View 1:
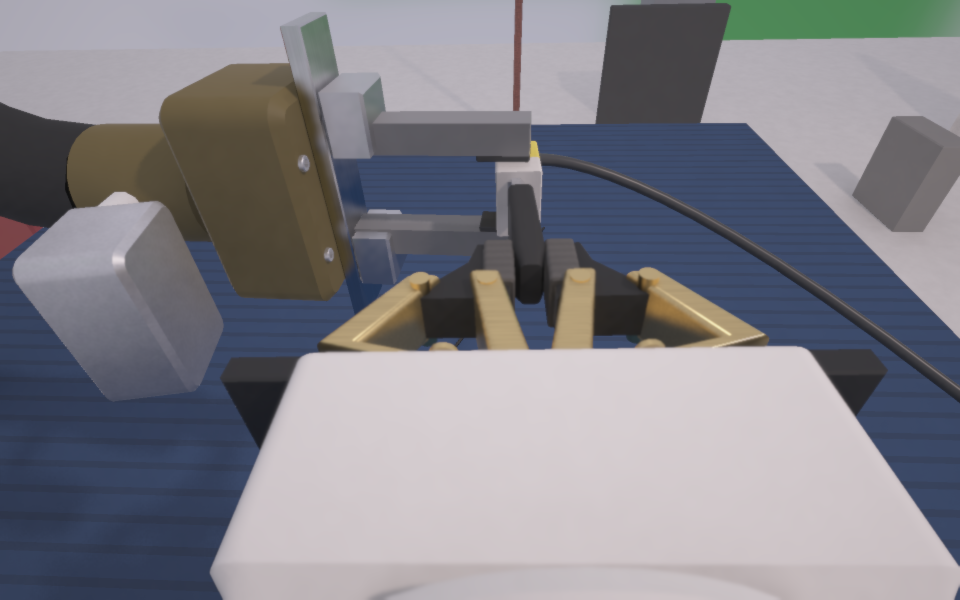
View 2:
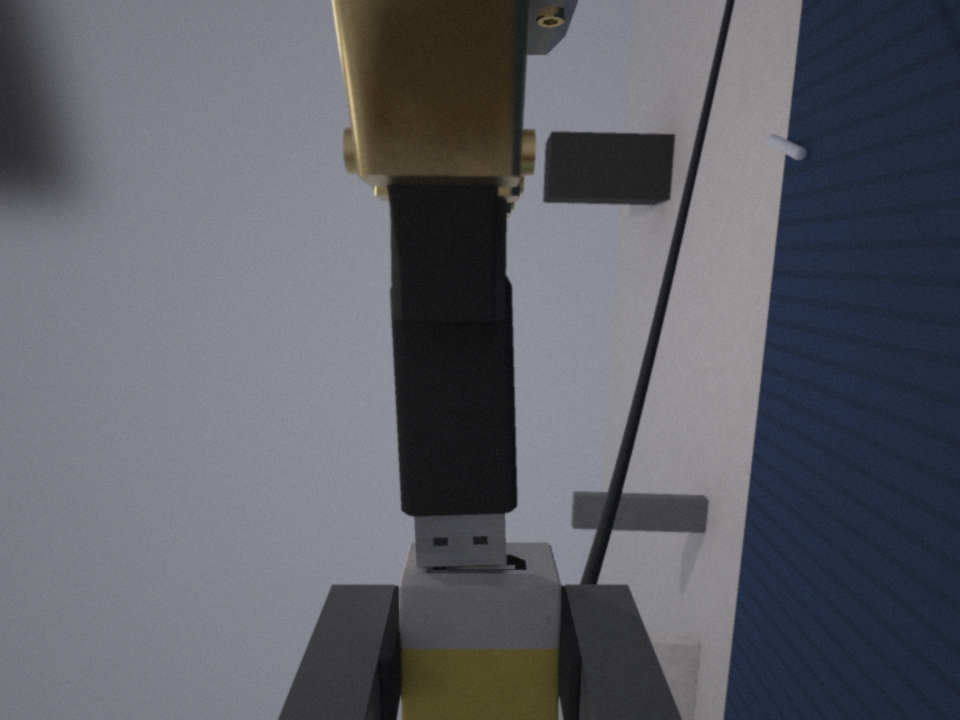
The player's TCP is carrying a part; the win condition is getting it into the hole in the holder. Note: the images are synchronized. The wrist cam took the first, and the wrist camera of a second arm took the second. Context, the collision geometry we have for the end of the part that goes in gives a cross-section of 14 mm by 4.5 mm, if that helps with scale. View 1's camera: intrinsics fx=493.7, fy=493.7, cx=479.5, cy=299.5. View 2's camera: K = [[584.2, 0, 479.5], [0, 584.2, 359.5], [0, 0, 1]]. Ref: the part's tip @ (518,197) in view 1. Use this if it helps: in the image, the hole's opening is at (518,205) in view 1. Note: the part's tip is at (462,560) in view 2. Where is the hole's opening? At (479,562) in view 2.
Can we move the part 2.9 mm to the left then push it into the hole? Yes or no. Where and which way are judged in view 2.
No. That move goes the wrong way. Move the part 2.9 mm to the right. Then slide it straight in.
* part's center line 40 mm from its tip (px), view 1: (527,264)
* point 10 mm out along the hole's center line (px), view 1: (520,220)
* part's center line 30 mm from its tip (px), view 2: (454,374)
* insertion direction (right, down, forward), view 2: [0.00, 0.99, 0.15]
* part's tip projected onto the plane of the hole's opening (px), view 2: (462,562)
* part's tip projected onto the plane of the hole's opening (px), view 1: (518,197)
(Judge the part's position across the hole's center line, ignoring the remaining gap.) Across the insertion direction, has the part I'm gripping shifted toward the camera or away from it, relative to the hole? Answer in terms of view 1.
It has shifted toward the camera.
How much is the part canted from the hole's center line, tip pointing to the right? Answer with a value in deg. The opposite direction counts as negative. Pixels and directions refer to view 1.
-1
